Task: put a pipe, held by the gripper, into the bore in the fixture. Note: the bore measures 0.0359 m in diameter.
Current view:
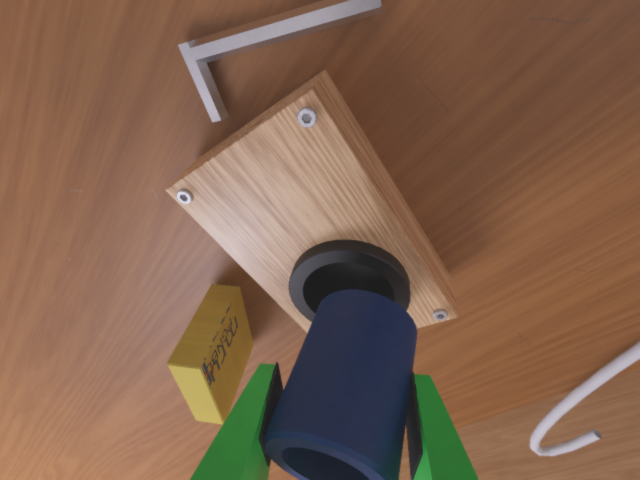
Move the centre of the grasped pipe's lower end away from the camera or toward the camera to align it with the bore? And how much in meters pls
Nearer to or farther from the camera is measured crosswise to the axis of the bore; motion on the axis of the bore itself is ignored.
away, 0.0020 m
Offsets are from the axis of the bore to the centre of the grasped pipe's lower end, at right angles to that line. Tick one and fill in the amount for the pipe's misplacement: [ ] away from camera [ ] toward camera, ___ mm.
Toward camera, 2.0 mm
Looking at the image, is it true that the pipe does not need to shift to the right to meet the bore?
Yes
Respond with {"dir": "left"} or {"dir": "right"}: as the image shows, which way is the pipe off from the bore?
{"dir": "right"}
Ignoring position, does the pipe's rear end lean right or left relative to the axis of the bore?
left
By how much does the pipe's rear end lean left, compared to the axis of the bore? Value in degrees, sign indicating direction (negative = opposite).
9
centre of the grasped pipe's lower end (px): (365, 325)
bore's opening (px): (347, 296)
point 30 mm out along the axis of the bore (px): (338, 366)
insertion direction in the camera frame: [0.14, -0.60, 0.79]
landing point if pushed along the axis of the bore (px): (367, 295)
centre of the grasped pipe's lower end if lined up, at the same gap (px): (344, 326)
